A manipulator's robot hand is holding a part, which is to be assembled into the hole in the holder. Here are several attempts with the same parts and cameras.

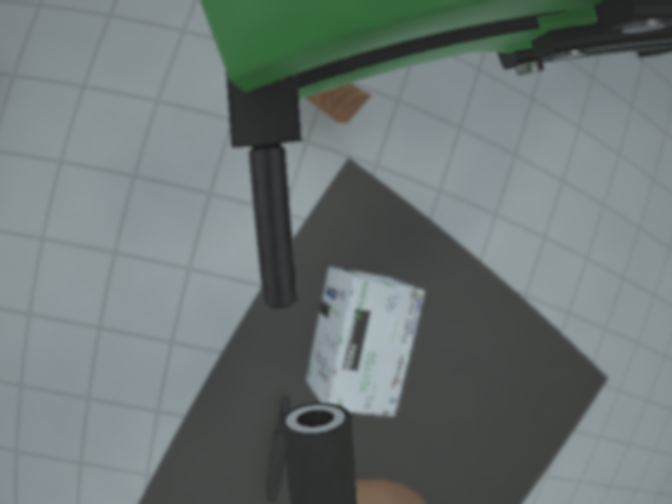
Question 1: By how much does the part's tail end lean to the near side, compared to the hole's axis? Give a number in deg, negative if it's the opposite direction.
1

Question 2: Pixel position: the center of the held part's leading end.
(280, 305)

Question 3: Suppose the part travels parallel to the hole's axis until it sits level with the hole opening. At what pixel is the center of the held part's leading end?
(293, 419)

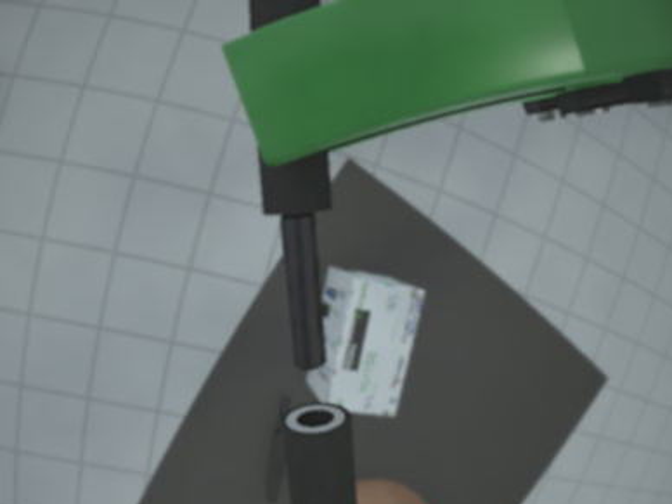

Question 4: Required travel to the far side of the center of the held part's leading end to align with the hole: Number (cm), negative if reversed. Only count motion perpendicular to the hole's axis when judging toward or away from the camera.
0.00

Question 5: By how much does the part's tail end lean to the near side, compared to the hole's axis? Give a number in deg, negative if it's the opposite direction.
0

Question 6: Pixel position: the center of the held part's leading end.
(310, 366)

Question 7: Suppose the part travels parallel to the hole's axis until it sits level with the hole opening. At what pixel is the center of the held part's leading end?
(315, 418)

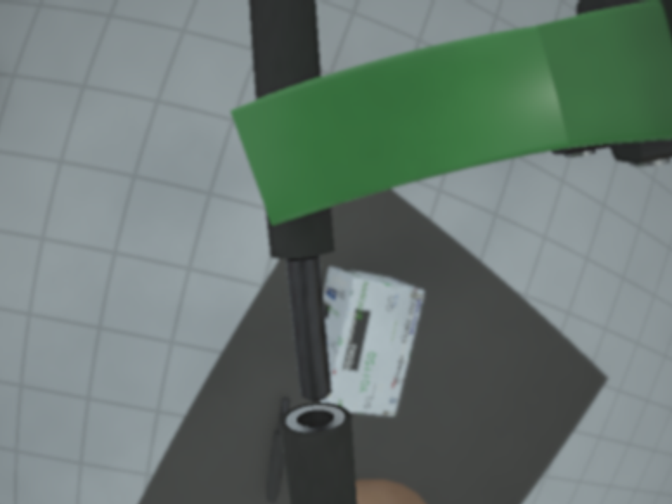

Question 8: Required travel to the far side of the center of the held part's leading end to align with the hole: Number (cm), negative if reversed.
-0.24

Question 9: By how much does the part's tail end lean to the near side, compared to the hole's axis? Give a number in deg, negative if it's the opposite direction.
-2

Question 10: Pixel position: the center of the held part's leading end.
(316, 396)

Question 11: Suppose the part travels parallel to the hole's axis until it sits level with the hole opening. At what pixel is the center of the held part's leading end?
(317, 409)

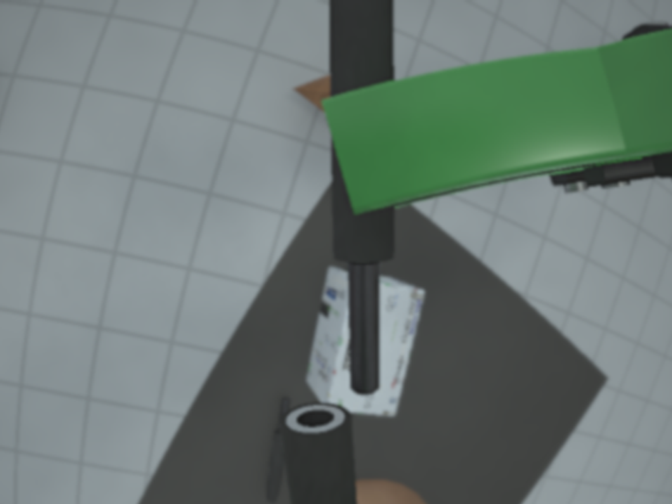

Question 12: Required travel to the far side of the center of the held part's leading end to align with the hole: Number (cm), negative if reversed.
-0.65

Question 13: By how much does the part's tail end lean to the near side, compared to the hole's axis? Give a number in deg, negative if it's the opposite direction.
0

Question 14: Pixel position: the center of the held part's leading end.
(364, 391)

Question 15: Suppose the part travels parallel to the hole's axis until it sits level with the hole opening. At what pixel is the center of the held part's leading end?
(364, 392)

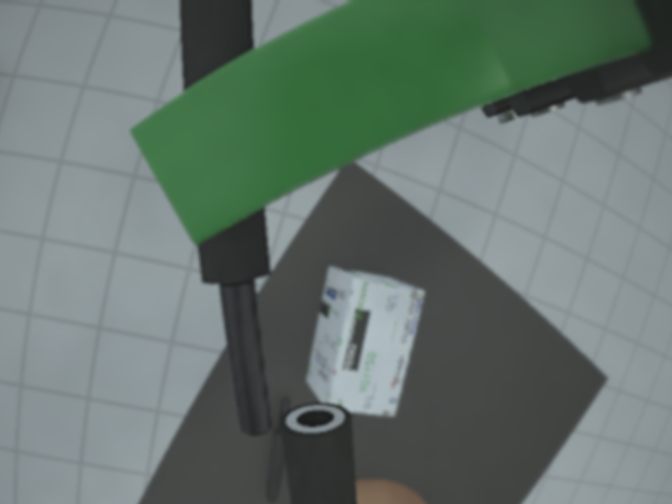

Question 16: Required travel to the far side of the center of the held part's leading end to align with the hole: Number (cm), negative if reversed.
0.29

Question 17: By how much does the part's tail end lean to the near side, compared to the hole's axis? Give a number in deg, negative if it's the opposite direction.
-2

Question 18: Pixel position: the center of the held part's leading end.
(256, 431)

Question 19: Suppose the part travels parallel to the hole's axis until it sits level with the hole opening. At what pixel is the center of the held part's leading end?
(257, 437)

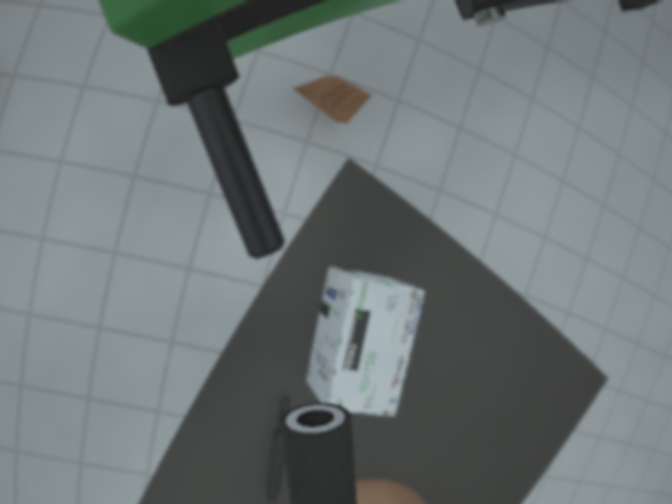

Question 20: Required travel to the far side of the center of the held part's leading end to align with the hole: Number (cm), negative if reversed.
0.50

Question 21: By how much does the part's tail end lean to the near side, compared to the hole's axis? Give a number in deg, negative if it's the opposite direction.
-3

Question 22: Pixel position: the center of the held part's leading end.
(269, 254)

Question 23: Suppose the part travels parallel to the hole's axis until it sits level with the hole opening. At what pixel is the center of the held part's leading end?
(290, 441)
